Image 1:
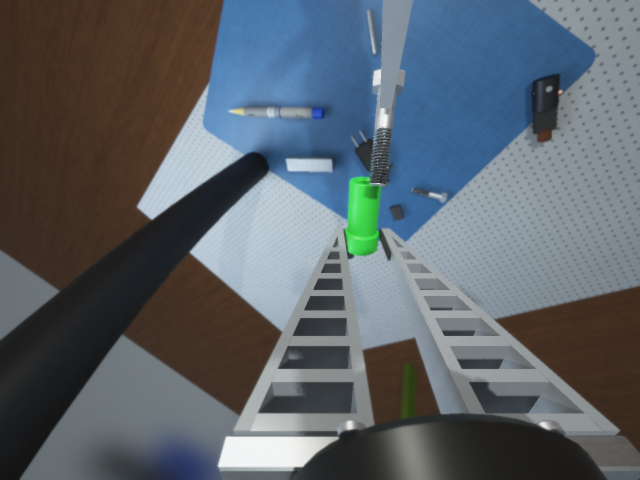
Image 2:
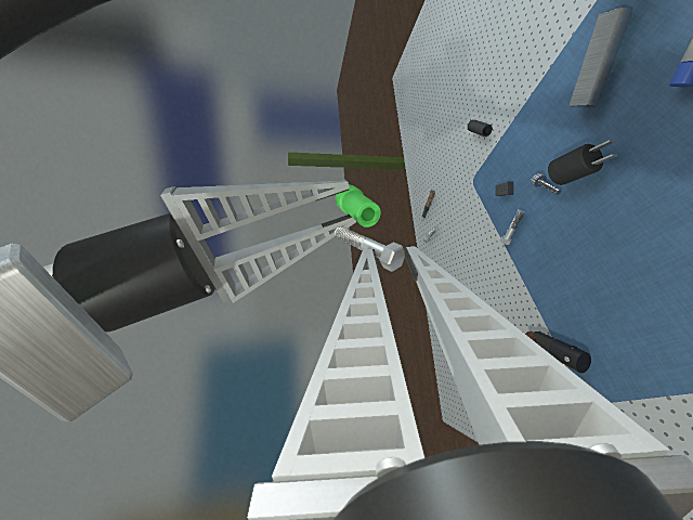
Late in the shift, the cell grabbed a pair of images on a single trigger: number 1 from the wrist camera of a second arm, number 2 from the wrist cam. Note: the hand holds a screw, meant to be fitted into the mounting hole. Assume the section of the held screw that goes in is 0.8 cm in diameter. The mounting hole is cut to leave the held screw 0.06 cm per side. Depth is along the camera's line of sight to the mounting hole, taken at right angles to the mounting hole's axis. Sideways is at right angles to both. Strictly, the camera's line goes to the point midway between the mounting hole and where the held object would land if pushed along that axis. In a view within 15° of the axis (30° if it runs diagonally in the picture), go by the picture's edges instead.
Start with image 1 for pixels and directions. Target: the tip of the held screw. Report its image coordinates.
[377, 185]
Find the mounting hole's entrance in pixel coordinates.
[365, 180]
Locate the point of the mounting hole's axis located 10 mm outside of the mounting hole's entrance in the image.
[367, 161]
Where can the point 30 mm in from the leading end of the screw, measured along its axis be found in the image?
[384, 114]
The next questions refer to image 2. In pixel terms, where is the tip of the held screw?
[338, 232]
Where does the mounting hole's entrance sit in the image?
[369, 215]
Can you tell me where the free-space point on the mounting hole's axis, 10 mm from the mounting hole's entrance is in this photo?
[375, 220]
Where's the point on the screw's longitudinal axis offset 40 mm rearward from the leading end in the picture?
[388, 254]
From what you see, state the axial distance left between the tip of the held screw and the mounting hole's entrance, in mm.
4.6 mm
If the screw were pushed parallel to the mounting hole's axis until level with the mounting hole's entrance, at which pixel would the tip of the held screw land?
[336, 229]
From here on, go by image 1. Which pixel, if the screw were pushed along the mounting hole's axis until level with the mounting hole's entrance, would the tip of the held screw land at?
[376, 195]
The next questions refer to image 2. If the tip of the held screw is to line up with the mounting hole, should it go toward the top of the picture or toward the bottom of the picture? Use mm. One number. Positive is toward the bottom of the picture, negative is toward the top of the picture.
-20.9
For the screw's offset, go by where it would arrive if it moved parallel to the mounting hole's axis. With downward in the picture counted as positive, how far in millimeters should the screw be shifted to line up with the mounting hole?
-20.9 mm
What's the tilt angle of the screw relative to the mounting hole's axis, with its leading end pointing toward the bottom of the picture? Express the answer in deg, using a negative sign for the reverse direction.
16
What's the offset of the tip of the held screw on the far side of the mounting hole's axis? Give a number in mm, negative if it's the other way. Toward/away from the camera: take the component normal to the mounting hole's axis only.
-10.2
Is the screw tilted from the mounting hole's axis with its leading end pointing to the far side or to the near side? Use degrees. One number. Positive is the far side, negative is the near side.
-15
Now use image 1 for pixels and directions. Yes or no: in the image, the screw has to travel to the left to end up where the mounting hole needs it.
Yes
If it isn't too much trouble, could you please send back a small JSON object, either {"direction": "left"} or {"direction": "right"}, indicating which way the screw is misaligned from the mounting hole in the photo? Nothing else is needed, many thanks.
{"direction": "right"}
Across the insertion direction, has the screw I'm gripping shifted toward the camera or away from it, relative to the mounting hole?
It has shifted toward the camera.
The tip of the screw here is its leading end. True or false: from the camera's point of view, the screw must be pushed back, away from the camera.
True
